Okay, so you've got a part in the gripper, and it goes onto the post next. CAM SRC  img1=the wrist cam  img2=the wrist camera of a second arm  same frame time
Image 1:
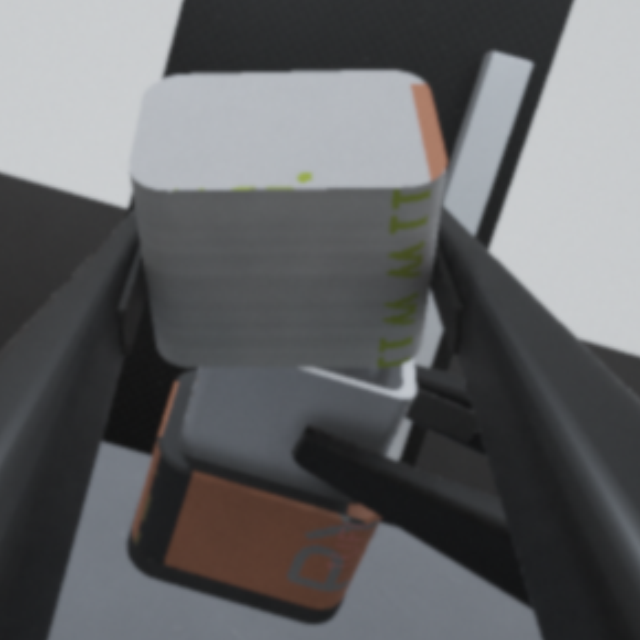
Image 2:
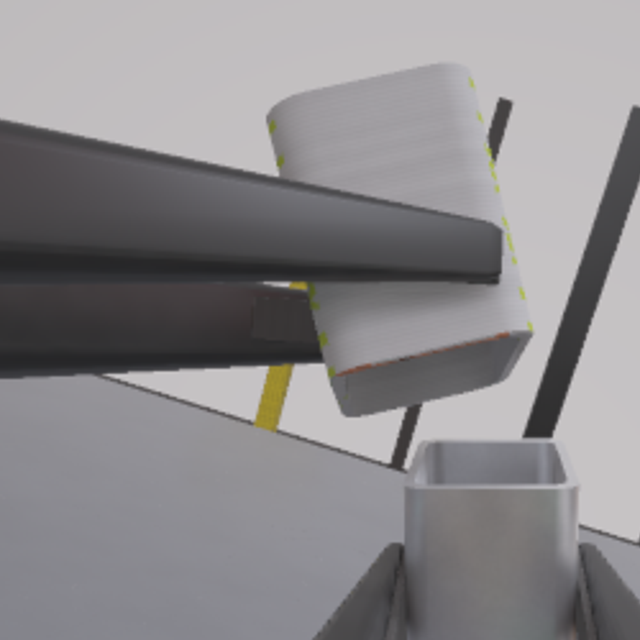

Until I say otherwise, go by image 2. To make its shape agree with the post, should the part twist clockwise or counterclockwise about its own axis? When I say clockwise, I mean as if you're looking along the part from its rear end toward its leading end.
clockwise
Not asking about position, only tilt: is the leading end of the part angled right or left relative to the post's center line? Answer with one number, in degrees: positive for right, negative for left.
13
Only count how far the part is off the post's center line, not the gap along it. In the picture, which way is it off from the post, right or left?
left
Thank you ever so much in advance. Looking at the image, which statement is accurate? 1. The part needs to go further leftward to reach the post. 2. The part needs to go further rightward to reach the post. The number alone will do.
2
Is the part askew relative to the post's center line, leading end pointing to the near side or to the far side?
near side
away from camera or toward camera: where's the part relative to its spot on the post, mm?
away from camera, 8 mm
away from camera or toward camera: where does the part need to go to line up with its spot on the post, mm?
toward camera, 8 mm
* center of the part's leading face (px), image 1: [287, 302]
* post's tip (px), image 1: [316, 334]
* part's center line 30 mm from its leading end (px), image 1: [285, 149]
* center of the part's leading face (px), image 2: [429, 380]
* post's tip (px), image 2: [491, 461]
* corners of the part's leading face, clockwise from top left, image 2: [326, 375], [540, 325], [506, 383], [344, 421]
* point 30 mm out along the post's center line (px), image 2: [491, 230]
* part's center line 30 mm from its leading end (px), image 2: [379, 173]
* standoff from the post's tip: 10 mm
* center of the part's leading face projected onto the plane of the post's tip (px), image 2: [430, 451]
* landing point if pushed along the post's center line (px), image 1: [270, 351]
